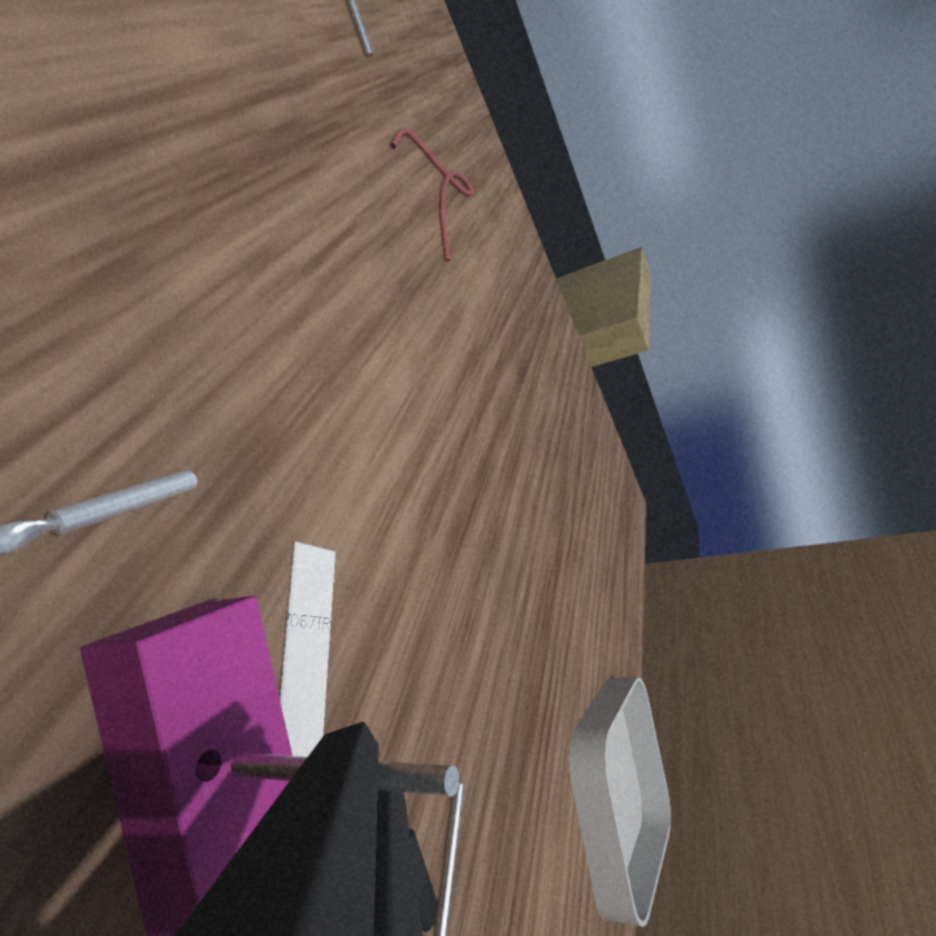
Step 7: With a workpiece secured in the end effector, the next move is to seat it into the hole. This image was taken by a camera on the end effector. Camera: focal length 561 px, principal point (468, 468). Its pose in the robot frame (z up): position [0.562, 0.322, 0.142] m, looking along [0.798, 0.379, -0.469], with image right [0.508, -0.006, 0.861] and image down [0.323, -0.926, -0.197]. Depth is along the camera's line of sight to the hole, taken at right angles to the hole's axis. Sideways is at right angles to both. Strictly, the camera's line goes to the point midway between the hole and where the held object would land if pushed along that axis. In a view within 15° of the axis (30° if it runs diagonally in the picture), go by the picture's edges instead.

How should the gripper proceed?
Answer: It's lined up and straight, so push it straight in.

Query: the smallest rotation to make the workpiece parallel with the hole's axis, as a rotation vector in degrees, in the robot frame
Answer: [0, 0, 0]

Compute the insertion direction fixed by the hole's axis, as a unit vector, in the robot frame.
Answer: [0.00, 0.00, -1.00]

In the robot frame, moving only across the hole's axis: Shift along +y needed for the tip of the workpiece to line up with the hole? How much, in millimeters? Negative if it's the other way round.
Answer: -0.7

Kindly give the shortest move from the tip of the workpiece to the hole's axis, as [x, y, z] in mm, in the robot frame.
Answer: [0.4, -0.7, 0.0]
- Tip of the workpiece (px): (239, 764)
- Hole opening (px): (208, 765)
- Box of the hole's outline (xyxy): [195, 749, 221, 781]
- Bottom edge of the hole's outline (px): (204, 782)
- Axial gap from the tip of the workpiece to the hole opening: 10.5 mm
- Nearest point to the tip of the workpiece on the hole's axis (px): (241, 767)
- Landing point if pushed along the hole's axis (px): (207, 762)
